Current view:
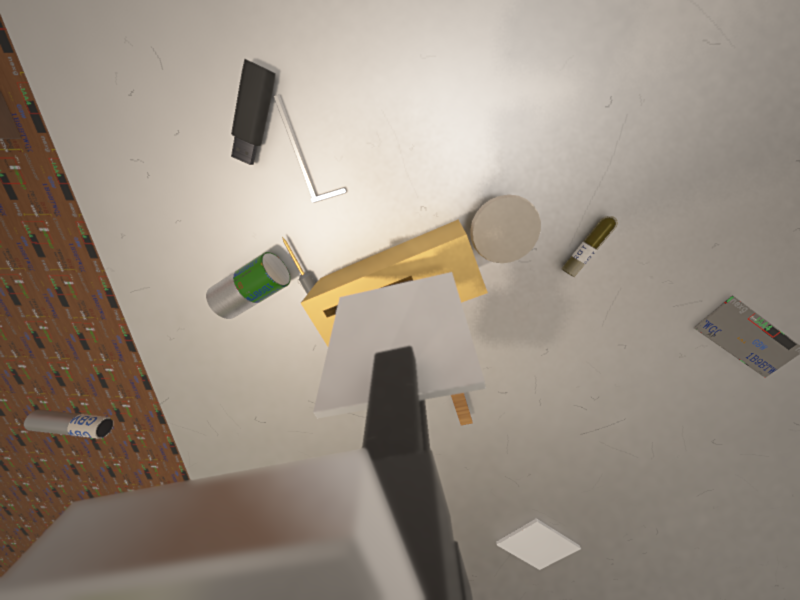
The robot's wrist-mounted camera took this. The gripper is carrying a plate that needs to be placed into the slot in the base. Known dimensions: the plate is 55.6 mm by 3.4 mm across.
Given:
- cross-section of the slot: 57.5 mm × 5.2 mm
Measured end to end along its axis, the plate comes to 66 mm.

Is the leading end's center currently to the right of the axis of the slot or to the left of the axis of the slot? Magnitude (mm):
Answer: 12.6 mm right

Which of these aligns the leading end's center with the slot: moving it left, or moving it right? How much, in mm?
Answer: 12.6 mm left

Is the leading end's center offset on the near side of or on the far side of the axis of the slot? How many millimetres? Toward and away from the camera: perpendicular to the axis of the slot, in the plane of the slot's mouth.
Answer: 21.4 mm to the near side

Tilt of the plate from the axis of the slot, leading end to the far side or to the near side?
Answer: near side

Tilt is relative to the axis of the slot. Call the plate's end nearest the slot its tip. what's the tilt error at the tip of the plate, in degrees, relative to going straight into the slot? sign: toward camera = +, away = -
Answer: +9°

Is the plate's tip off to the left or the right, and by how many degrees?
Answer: The left, 7°

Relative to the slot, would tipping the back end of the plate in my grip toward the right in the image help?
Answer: No

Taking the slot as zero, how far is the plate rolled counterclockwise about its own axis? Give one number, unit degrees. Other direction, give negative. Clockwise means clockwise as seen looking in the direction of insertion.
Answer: -10

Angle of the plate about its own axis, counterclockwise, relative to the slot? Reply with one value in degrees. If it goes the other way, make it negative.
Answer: -10
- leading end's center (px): (395,287)
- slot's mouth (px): (367,297)
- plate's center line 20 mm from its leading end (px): (395,312)
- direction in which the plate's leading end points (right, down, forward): [-0.02, -0.58, 0.82]
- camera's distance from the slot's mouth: 18.6 cm
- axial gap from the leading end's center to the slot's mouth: 24.5 mm
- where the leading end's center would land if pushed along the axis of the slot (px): (398,270)
